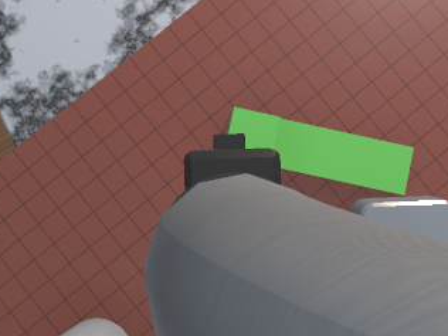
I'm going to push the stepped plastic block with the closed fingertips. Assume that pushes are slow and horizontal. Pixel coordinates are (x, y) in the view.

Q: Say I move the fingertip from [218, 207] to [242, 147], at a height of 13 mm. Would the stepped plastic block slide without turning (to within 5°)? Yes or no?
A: No
